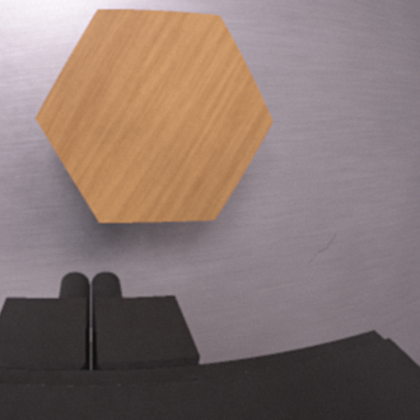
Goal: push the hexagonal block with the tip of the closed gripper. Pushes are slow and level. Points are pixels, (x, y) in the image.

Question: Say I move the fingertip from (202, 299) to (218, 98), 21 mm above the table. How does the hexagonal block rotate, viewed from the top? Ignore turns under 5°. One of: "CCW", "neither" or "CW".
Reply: CCW

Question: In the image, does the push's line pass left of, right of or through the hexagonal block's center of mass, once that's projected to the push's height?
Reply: Right of it

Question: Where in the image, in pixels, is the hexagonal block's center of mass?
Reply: (151, 115)

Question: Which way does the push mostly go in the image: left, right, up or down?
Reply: up
